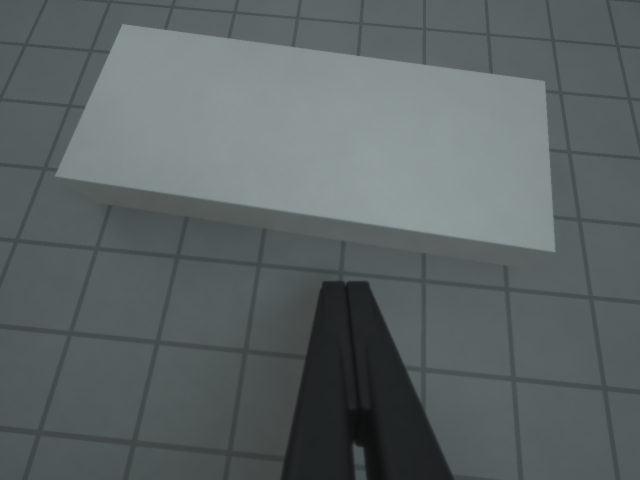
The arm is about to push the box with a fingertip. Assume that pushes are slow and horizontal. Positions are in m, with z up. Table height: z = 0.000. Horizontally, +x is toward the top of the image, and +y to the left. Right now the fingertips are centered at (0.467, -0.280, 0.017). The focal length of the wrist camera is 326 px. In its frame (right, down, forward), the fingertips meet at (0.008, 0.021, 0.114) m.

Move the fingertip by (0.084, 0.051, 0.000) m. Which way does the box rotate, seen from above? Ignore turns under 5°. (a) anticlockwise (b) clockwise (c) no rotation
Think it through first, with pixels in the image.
The push goes from (344, 299) to (218, 99).
In the image, it goes mostly up.
The center of mass is at (315, 143). Projected to the push's height, it's at (315, 136).
The push's line passes left of the center of mass.
Pushing up, left of the center of mass, turns it clockwise.
Answer: b

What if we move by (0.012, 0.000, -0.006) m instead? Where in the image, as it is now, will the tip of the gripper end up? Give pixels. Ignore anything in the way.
(342, 269)

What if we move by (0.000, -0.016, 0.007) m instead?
(394, 297)

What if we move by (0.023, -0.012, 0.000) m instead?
(376, 237)
